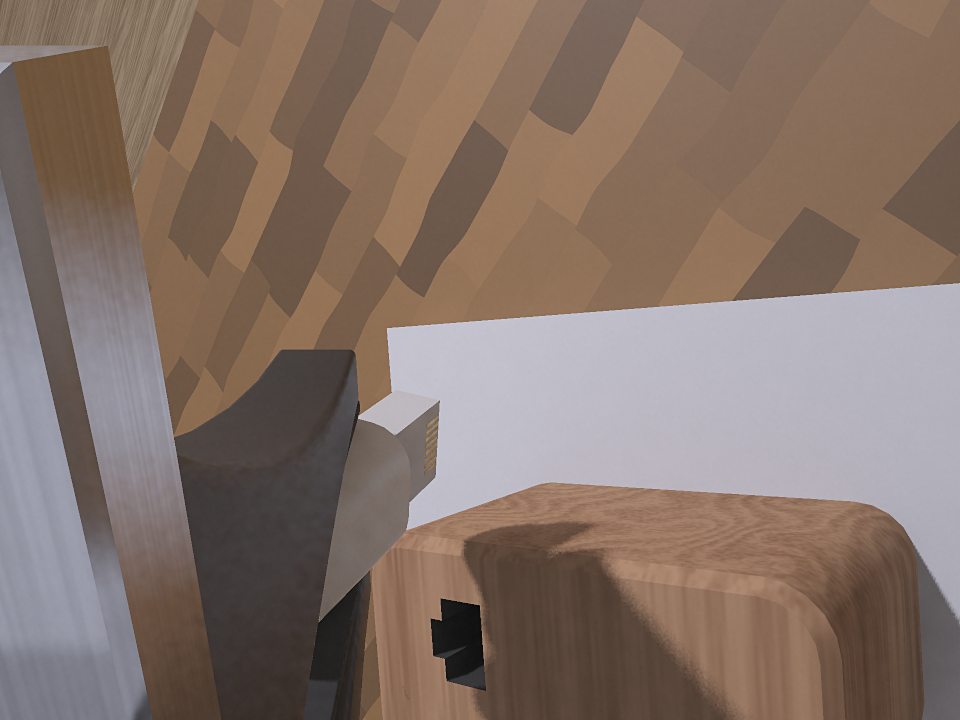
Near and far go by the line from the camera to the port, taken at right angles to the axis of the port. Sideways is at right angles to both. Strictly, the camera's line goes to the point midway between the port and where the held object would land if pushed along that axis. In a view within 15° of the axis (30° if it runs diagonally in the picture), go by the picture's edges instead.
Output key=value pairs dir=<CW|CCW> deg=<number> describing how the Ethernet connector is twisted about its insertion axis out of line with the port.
dir=CW deg=16
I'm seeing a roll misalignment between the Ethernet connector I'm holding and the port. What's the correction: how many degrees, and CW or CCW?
16° CCW
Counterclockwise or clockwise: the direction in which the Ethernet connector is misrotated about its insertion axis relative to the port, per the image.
clockwise
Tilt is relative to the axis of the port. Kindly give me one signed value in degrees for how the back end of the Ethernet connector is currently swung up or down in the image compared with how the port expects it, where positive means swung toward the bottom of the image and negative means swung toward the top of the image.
+17°
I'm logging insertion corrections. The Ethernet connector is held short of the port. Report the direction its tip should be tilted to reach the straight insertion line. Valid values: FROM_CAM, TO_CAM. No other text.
TO_CAM
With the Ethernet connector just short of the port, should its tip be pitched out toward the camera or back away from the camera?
Out toward the camera
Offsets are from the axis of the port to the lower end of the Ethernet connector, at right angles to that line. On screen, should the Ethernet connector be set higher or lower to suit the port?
lower
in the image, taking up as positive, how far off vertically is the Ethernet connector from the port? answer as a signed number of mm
+29 mm
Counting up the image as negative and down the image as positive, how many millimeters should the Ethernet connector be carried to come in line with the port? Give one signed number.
+29 mm
